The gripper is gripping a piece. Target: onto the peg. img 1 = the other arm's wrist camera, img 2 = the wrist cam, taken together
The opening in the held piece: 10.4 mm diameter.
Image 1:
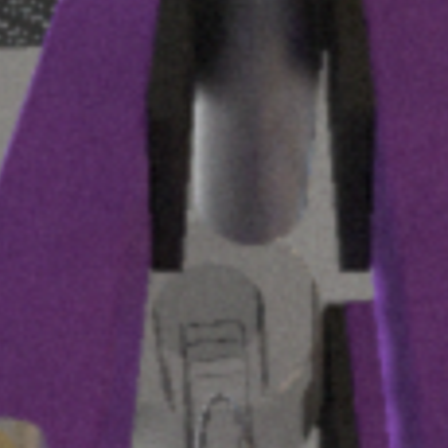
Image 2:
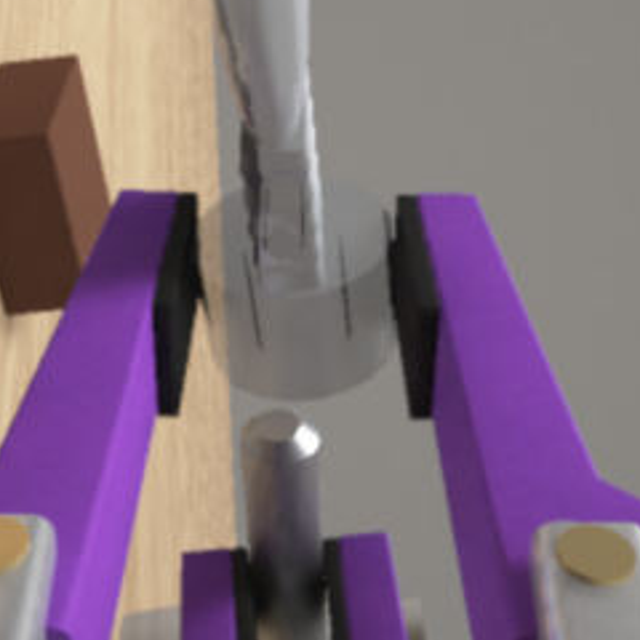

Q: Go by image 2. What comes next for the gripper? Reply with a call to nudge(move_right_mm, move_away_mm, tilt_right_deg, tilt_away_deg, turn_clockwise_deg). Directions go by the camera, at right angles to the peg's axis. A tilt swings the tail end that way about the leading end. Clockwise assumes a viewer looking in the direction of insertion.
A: nudge(-3.5, 2.2, 4, 5, 0)
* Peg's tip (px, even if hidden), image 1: (250, 207)
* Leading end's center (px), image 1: (208, 311)
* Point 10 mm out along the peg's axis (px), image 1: (247, 263)
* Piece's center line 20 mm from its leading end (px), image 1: (219, 418)
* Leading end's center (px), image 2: (303, 333)
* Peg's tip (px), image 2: (278, 424)
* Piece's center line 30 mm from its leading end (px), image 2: (273, 101)
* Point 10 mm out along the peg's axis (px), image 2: (273, 359)
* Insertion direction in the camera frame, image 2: [0.04, 0.86, 0.51]
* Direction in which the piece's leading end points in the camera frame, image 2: [0.10, 0.80, 0.59]
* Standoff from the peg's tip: 15.1 mm
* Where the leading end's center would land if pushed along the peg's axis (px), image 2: (308, 435)
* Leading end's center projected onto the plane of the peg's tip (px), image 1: (209, 230)
